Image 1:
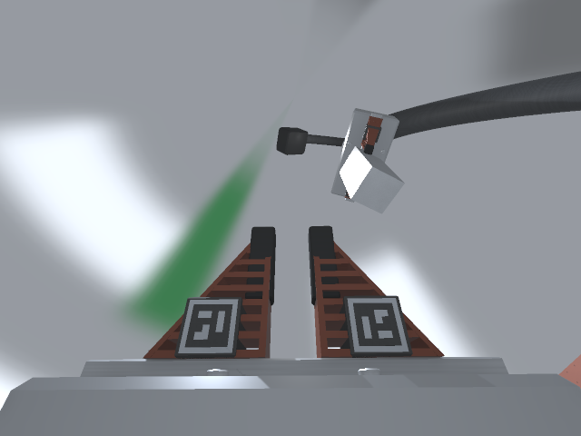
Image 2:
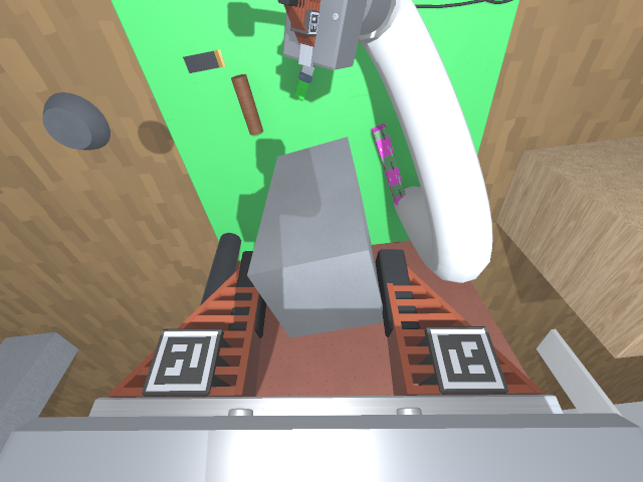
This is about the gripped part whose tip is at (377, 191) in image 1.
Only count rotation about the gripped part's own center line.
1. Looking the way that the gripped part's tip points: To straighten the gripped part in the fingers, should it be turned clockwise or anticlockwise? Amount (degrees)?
clockwise, 16°
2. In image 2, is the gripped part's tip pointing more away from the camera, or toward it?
away
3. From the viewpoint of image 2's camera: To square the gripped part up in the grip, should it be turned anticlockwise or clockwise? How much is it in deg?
clockwise, 16°
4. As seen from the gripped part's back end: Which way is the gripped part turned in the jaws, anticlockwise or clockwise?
anticlockwise
